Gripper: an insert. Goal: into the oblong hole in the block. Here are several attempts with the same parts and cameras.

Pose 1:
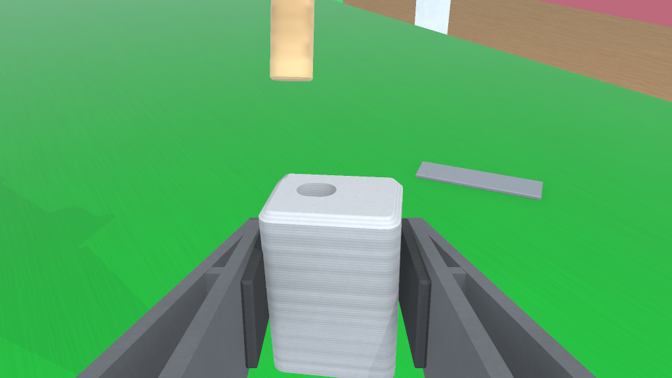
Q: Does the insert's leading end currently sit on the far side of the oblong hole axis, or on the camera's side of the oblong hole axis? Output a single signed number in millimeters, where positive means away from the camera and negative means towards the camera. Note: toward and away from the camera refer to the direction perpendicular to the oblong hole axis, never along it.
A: 1
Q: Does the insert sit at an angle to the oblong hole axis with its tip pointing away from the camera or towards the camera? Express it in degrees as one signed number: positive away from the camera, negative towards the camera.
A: -18.4
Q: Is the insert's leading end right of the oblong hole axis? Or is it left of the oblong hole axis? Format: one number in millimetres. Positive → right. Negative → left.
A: -3
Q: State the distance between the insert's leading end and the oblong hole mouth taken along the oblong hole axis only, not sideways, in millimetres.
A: 21 mm

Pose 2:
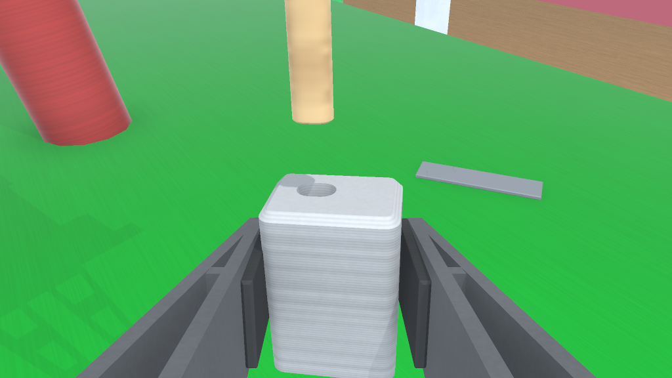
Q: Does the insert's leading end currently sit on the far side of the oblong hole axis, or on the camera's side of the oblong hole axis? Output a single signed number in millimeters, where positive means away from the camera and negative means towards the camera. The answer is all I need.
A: 0
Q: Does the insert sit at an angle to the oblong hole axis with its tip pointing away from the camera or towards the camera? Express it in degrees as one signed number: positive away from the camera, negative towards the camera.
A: 0.0
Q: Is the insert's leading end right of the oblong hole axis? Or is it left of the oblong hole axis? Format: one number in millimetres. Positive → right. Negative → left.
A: 0
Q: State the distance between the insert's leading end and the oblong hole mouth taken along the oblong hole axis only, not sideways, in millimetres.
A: 14 mm

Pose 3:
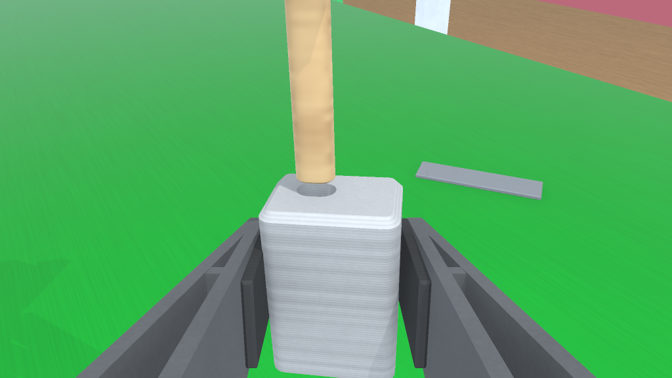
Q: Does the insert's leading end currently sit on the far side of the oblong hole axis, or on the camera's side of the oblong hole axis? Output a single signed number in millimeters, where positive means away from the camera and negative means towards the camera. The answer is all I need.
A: 0
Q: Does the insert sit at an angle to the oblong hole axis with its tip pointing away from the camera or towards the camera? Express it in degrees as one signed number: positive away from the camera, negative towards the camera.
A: 0.0
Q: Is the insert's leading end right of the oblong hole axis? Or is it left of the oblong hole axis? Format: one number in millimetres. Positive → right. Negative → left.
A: 0
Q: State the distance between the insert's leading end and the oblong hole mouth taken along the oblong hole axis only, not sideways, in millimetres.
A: 2 mm

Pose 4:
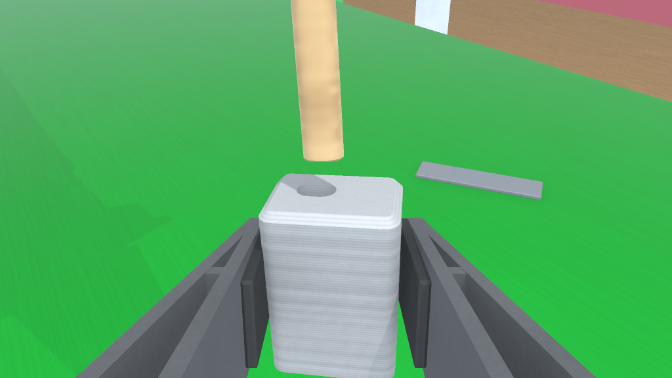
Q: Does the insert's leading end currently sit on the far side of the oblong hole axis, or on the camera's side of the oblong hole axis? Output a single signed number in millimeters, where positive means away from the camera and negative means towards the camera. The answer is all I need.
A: -1
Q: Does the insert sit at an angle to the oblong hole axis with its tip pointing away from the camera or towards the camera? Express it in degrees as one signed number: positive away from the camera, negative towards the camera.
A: -6.2
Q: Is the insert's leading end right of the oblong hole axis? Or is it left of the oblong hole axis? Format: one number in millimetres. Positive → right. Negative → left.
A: 2
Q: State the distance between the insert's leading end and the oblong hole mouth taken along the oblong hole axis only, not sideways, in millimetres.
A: 7 mm

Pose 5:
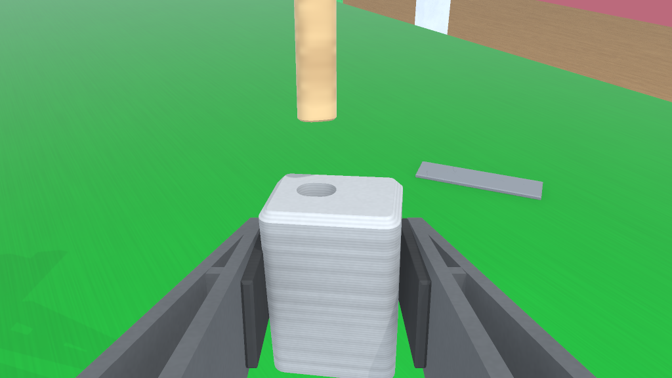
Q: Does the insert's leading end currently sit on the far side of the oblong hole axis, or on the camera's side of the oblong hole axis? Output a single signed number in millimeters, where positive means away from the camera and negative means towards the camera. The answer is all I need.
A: 5
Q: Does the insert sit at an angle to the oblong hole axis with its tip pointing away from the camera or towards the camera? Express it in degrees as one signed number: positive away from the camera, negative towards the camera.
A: -6.6
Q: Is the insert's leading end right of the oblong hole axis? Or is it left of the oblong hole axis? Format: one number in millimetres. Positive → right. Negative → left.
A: 1
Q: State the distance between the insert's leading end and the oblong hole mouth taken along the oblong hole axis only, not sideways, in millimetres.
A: 12 mm

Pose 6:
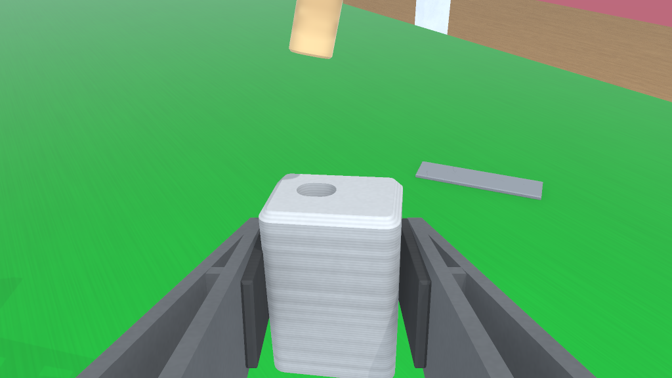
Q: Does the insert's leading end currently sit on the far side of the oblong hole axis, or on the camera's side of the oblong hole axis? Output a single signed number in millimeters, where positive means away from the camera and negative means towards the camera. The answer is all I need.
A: 0
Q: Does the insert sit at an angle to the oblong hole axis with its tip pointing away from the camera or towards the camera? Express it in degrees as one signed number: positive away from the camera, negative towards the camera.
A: -6.9
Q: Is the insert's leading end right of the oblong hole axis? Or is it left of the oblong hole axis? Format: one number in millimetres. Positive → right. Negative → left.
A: 0
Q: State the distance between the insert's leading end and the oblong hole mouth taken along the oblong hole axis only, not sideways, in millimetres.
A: 25 mm
